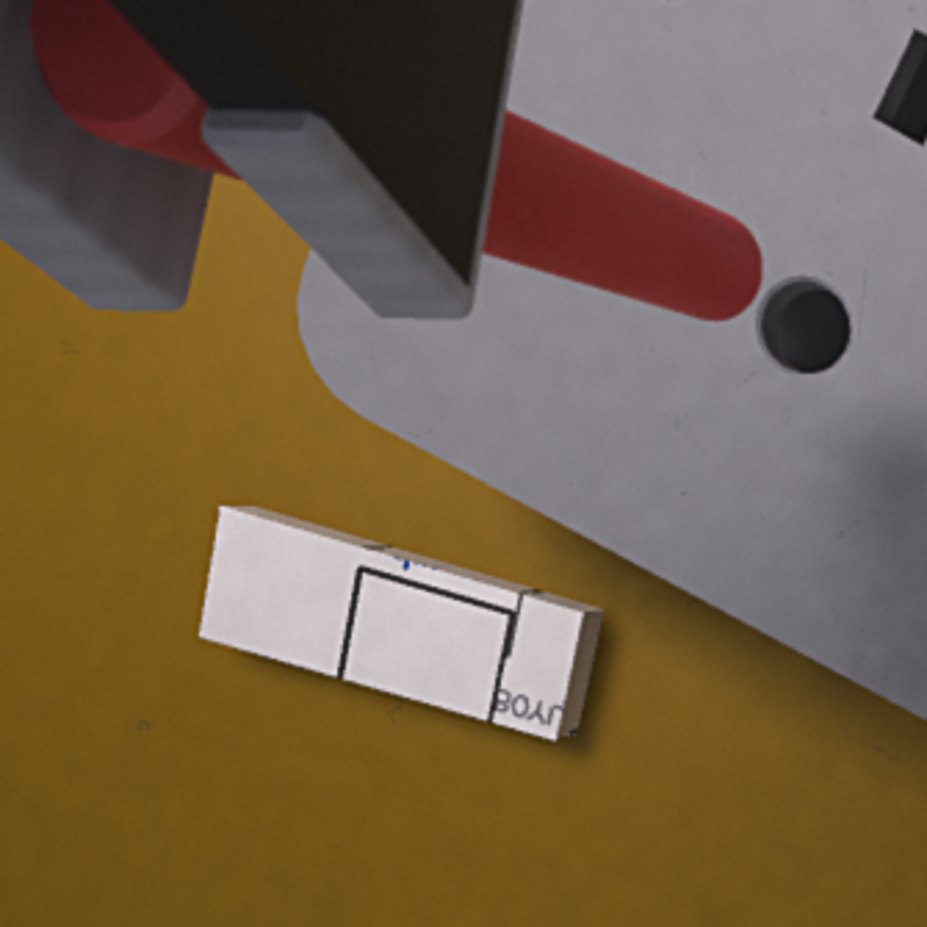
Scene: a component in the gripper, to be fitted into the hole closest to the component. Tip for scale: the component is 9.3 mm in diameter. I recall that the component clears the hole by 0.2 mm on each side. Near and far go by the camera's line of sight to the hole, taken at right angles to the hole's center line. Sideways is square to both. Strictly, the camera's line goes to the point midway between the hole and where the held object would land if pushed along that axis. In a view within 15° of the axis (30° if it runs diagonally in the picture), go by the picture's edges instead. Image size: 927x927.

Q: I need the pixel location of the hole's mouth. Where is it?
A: [804, 327]

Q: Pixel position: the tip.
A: [716, 268]

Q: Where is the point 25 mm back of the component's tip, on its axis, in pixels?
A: [556, 206]

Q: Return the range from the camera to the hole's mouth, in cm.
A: 16.9 cm

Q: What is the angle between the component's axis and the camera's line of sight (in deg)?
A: 27°

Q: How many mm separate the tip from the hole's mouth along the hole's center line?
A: 28 mm

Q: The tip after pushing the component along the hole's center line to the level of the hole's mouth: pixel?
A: [804, 311]

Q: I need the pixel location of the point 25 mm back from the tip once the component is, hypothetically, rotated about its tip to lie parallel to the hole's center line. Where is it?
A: [598, 209]

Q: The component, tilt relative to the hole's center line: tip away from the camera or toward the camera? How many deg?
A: Toward, 7°

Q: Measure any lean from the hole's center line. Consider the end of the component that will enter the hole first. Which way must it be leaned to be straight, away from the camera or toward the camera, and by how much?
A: Away from the camera, 7°

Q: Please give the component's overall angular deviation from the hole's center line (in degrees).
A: 7°
